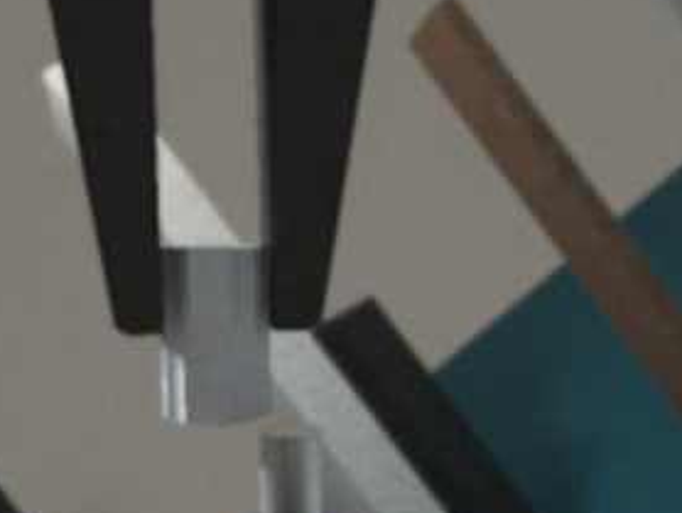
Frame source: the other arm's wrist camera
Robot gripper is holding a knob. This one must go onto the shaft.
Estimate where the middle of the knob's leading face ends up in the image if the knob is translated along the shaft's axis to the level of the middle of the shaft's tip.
[218, 425]
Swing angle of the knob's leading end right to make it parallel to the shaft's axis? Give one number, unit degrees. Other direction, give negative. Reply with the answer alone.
0
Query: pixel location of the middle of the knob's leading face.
[217, 414]
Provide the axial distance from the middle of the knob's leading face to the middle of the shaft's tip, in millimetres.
1
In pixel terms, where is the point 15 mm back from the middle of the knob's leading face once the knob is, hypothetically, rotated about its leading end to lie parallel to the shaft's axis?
[215, 306]
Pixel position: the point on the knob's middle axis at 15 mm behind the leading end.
[215, 306]
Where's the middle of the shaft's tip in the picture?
[291, 429]
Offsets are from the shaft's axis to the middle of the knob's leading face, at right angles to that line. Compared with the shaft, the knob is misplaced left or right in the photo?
Left
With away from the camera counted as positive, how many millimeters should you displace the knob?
-4 mm
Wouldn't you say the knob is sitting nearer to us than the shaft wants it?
No
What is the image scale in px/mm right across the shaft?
7.4
